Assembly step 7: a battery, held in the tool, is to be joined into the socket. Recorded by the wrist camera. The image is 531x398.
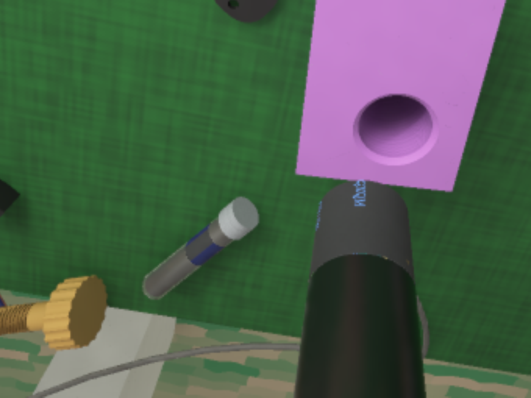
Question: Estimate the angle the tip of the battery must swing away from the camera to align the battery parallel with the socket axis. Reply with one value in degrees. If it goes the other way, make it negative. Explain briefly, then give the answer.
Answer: Tip at [363, 214]
30 mm back along its center line: [360, 346]
If it were straight, that would be at [367, 345]
The difference has a component of 1.5 px farther from the camera
At about 3.84 px/mm, that's 1.5 / 3.84 = 0.4 mm
Its rear end leans asin(0.4 / 30) = 1° that way, so its tip points closer to the camera
So: 1
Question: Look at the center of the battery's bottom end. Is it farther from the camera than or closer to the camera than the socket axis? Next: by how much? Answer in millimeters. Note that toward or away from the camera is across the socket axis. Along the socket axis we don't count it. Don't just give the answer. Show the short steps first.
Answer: Tip at [363, 214], socket at [395, 130]
Gap along the axis ≈ 33.9 mm
Pushed straight in, it lands at [360, 128]
Its miss has a component of 4.7 px closer to the camera
Scale that way ≈ 2.8 px/mm
Offset = 4.7 / 2.8 = 1.7 mm
So: closer, 1.7 mm
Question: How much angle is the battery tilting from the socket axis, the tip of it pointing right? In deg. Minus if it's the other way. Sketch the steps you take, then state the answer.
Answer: Tip at [363, 214]
30 mm back along its center line: [360, 346]
If it were straight, that would be at [367, 345]
The difference has a component of 6.7 px left
At about 5.75 px/mm, that's 6.7 / 5.75 = 1.2 mm
Its rear end leans asin(1.2 / 30) = 2° that way, so its tip points right
So: 2
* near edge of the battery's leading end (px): [358, 178]
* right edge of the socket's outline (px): [433, 127]
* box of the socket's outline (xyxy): [358, 98, 433, 161]
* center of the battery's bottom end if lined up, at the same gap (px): [408, 216]
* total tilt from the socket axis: 2°
